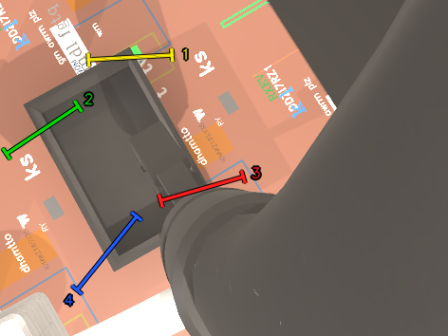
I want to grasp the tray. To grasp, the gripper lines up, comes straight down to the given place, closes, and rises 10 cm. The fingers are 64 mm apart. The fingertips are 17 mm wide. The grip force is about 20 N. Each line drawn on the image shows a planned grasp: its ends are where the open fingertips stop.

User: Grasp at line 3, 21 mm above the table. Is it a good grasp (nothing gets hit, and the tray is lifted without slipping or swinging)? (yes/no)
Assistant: yes
